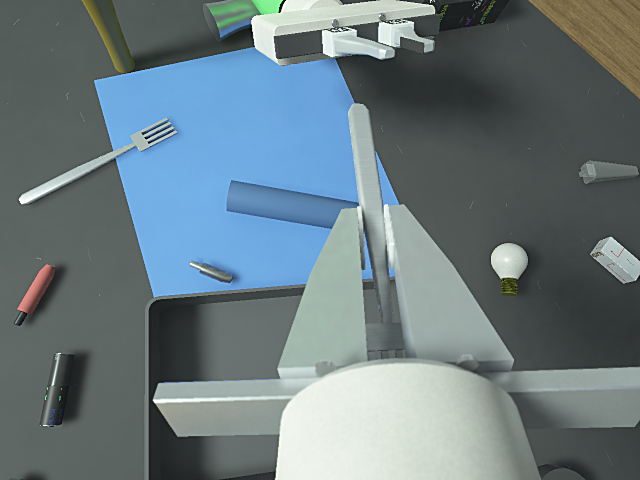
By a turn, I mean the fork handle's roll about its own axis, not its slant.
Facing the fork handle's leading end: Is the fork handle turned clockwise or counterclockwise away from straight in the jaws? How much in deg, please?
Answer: counterclockwise, 14°
